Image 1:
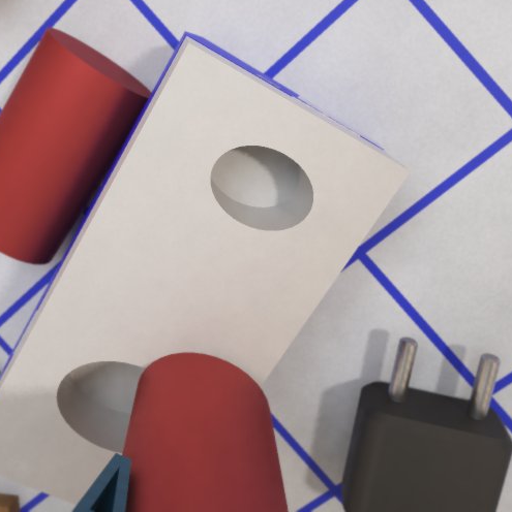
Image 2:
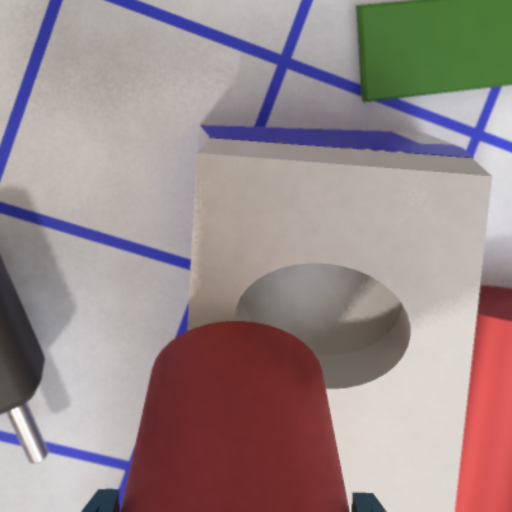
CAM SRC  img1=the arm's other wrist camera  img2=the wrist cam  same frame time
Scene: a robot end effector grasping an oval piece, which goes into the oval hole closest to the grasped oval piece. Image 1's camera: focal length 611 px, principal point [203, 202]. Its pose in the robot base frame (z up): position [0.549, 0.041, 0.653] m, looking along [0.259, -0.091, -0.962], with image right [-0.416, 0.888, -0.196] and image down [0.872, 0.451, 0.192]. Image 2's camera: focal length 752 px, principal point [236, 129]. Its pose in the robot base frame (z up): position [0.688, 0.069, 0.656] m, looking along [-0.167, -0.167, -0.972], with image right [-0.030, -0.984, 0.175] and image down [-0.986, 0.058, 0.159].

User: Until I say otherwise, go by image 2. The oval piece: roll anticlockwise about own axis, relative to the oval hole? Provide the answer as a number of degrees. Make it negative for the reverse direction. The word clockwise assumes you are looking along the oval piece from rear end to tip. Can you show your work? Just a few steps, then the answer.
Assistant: Across its tip, its midline runs from [151, 378] to [322, 381]
Matched to the oval hole, that would run from [151, 375] to [322, 384]
So it's rolled about 3° anticlockwise
Answer: +3
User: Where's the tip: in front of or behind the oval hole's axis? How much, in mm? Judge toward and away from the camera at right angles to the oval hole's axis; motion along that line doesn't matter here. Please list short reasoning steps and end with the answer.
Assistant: Image 2: tip at [237, 379], oval hole at [321, 326]
Image 1: tip at [204, 404], oval hole at [124, 409]
Let g be the gap along the axis, d the offset away from image 2's camera, and s the offset to the right in image 2
s ≈ -13.6 mm
In image 2 it looks 9.5 mm out along the axis: 0.39 g + 0.91 d + 0.12 s = 9.5
In image 1 it looks -2.3 mm out along the axis: 0.62 g - 0.71 d - 0.33 s = -2.3
Solving: g = 2.1 mm, d = 11.4 mm
Answer: 11.4 mm behind
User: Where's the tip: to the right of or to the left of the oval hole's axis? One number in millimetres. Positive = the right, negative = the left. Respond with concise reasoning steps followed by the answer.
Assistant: Tip at [237, 379], oval hole at [321, 326]
Gap along the axis ≈ 2.0 mm
Pushed straight in, it lands at [238, 374]
Its miss has a component of 76.4 px to the left
Scale that way ≈ 5.64 px/mm
Offset = 76.4 / 5.64 = 13.5 mm
Answer: -13.5
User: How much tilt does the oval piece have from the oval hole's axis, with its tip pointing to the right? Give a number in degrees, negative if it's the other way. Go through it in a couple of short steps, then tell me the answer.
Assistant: Tip at [237, 379]
30 mm back along its center line: [235, 498]
If it were straight, that would be at [213, 482]
The difference has a component of 23.9 px to the right
At about 7.22 px/mm, that's 23.9 / 7.22 = 3.3 mm
Its rear end leans asin(3.3 / 30) = 6° that way, so its tip points to the left
Answer: -6
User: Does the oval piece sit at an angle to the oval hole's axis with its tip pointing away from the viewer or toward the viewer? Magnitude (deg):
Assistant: 4 degrees toward
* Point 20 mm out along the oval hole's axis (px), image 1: [117, 477]
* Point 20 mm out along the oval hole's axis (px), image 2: [321, 380]
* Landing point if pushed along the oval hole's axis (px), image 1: [203, 398]
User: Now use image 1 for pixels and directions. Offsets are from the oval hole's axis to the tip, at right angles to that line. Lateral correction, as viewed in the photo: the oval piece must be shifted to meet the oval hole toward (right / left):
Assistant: Left
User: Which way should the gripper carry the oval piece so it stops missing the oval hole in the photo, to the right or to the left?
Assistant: It should carry it to the left.
